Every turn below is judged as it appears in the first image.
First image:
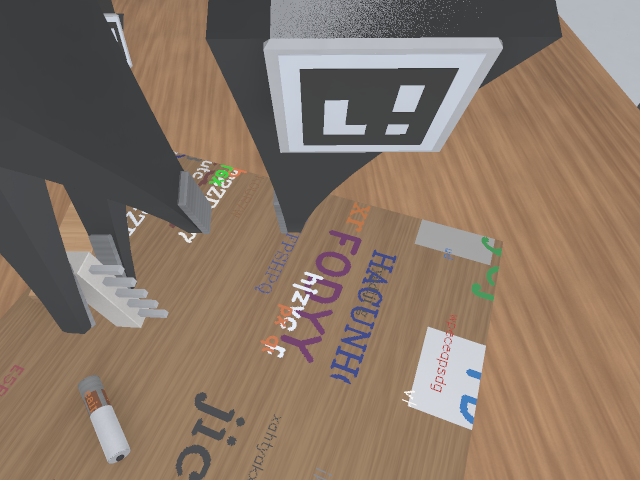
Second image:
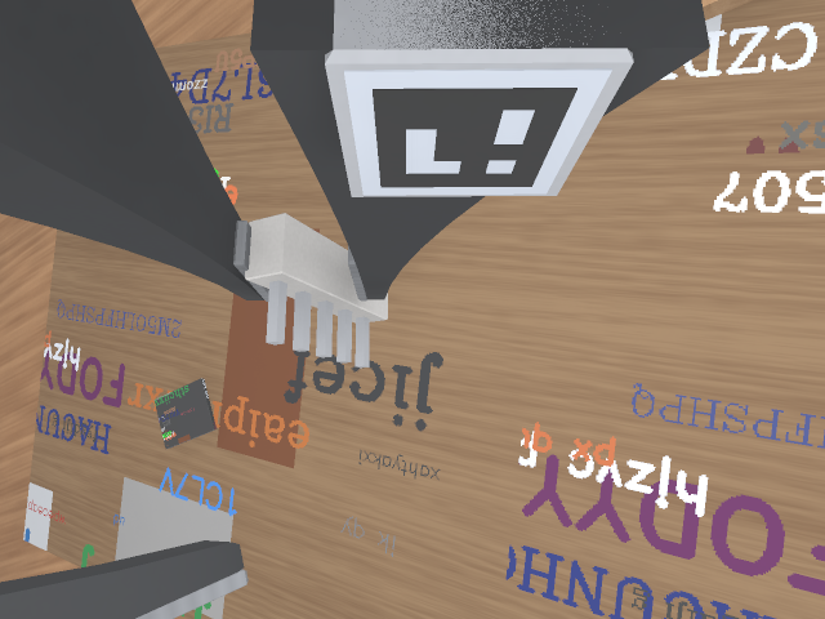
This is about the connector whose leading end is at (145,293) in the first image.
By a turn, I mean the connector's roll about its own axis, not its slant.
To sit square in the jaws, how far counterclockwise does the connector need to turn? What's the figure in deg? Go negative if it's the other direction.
-27
